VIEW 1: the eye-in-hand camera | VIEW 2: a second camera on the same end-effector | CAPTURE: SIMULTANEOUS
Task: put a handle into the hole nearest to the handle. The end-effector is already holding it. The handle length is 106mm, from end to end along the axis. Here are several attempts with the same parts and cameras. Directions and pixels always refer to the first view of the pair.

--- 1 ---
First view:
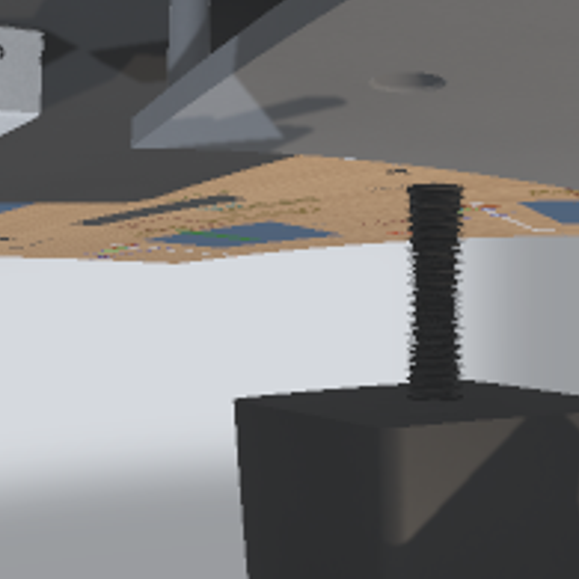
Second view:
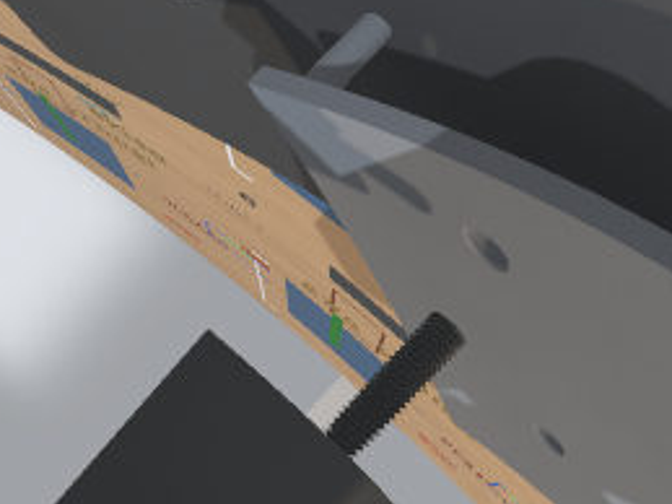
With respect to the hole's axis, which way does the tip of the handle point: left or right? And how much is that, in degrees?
0°

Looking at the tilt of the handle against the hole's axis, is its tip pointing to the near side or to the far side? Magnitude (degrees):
near side, 3°

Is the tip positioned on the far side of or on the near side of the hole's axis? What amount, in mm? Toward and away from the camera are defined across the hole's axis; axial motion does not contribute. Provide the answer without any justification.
near side, 1 mm
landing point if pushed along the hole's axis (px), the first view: (435, 80)

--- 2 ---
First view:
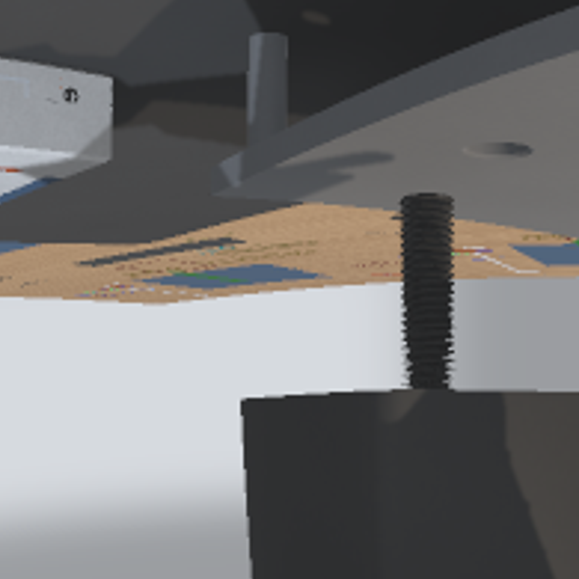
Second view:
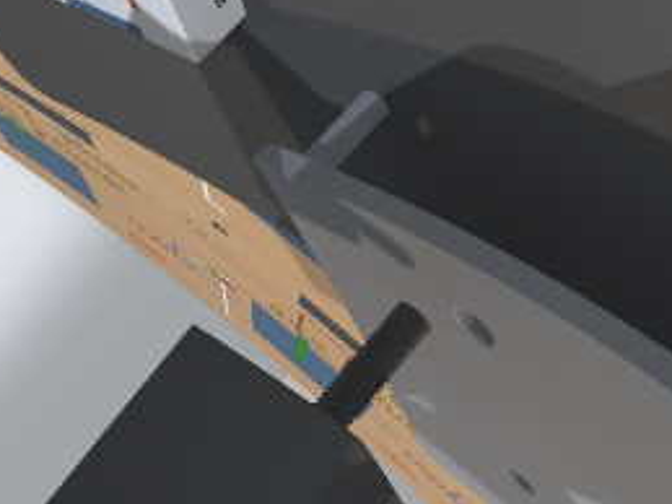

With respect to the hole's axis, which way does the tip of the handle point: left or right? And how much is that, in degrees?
0°

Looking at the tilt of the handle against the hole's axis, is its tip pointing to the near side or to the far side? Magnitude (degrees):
far side, 1°

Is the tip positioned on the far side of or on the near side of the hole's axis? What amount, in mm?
near side, 1 mm
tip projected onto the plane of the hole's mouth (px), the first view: (426, 149)

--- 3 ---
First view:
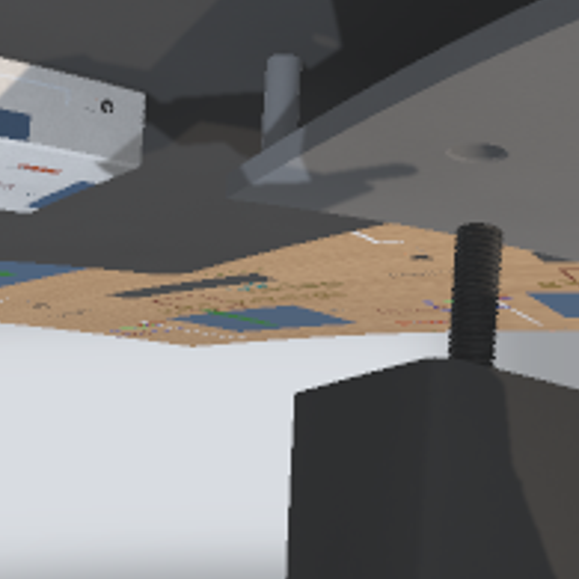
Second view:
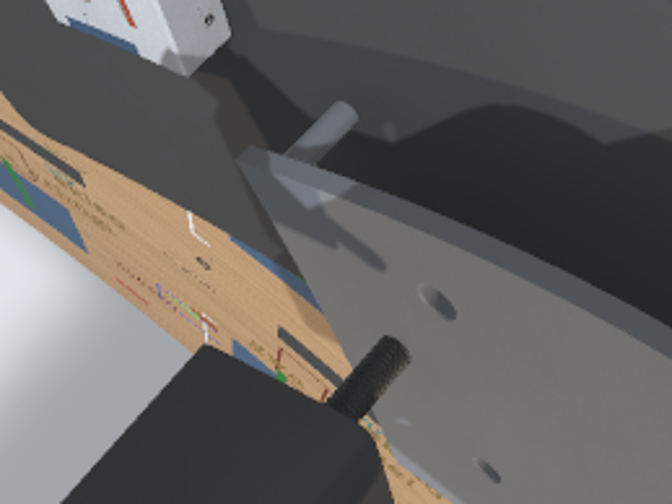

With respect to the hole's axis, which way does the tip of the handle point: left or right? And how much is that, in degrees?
right, 2°

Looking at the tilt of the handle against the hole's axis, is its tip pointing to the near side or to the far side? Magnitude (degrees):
far side, 7°

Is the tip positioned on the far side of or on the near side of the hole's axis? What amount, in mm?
far side, 2 mm
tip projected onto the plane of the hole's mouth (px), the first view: (481, 157)

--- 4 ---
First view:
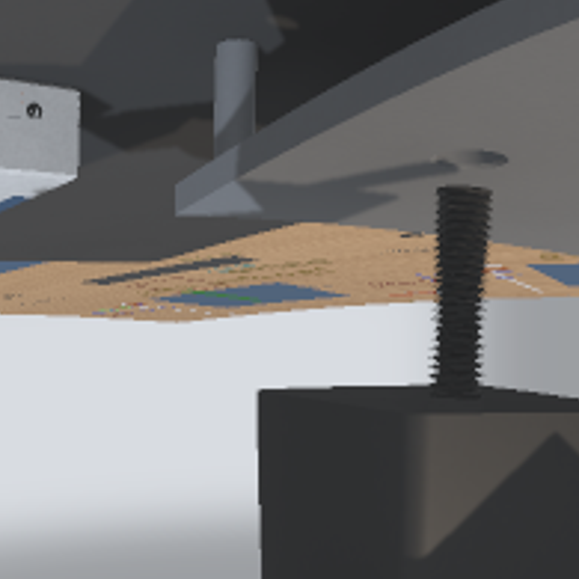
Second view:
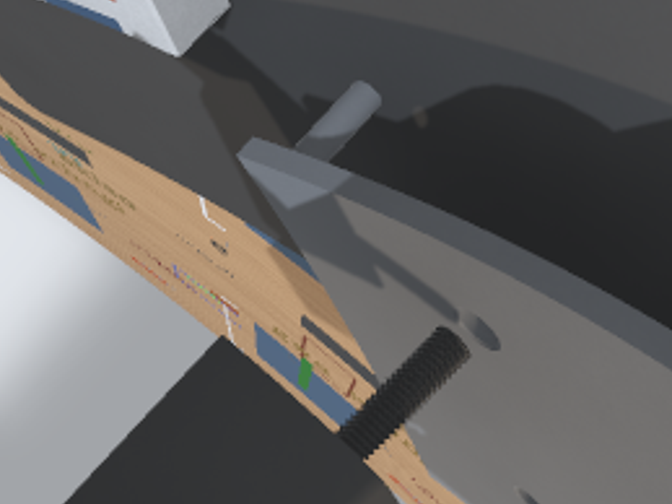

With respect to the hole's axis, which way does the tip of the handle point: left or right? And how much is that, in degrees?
right, 3°

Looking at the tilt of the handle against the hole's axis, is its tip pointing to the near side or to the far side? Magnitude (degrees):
near side, 5°

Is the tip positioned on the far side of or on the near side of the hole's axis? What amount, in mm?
far side, 2 mm
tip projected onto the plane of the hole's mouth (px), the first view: (464, 164)

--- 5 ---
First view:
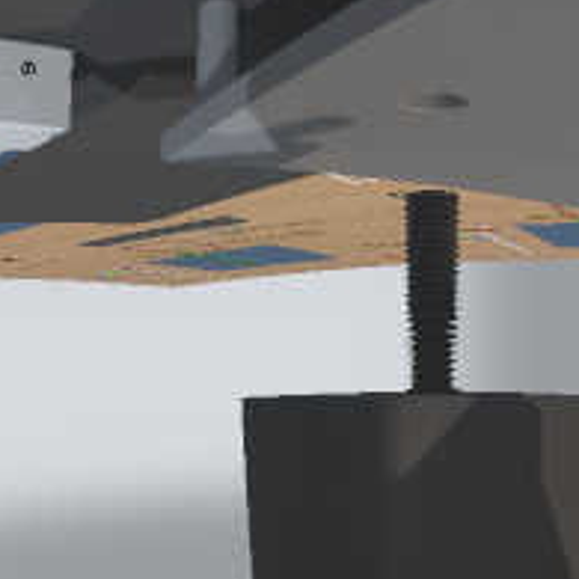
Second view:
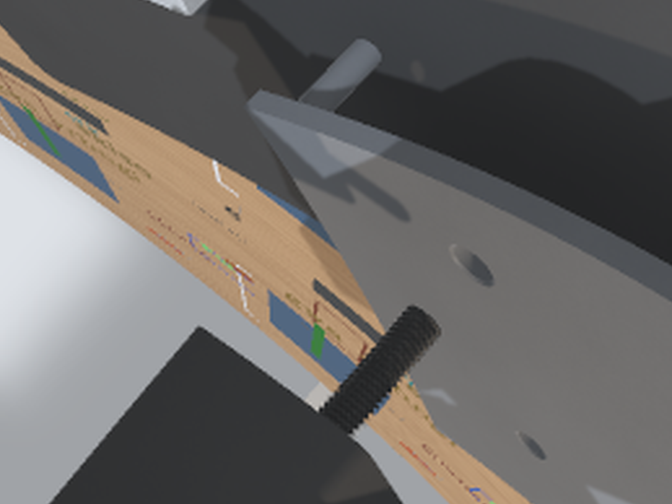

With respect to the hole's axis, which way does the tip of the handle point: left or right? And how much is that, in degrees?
0°

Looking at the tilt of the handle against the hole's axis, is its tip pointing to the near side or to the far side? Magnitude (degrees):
0°

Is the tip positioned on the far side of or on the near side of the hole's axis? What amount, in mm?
0 mm
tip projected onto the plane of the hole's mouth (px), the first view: (432, 103)
